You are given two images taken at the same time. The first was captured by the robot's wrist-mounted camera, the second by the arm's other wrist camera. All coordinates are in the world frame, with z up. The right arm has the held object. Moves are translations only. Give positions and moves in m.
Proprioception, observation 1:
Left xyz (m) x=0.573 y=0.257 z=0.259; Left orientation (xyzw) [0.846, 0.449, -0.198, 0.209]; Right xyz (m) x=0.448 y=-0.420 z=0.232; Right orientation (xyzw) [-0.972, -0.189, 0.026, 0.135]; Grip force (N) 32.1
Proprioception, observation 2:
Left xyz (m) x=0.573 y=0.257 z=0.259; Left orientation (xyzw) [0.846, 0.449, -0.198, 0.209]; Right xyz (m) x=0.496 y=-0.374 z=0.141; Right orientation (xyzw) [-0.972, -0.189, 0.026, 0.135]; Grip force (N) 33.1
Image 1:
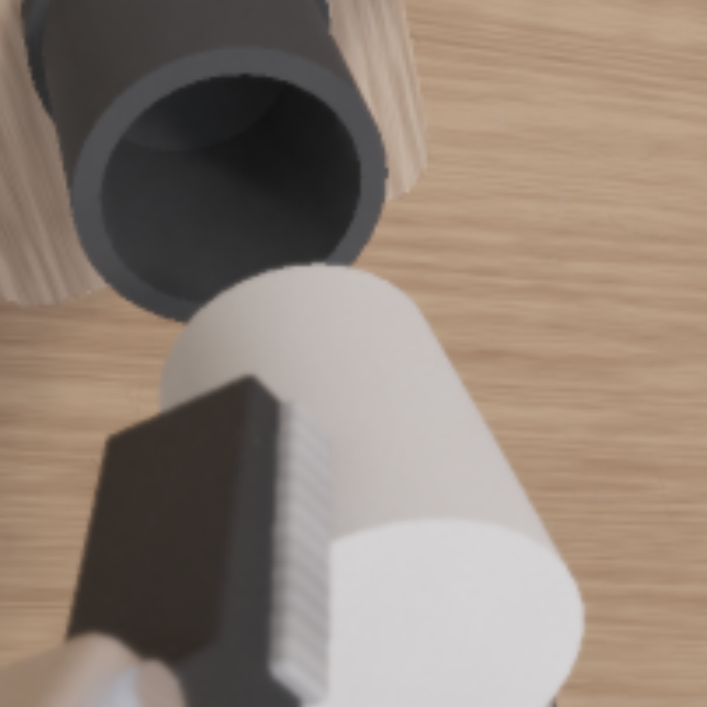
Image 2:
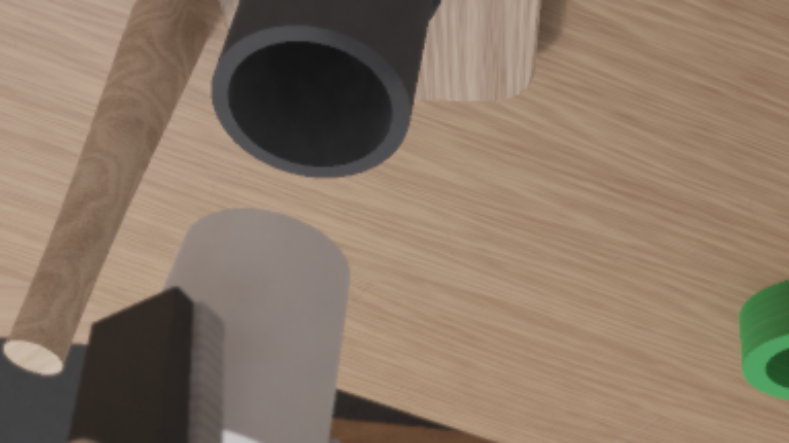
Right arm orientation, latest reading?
[-0.972, -0.189, 0.026, 0.135]
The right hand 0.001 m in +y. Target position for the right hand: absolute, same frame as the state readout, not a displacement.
x=0.496 y=-0.373 z=0.141
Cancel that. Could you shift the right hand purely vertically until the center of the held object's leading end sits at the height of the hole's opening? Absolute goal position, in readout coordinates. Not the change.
x=0.496 y=-0.374 z=0.103
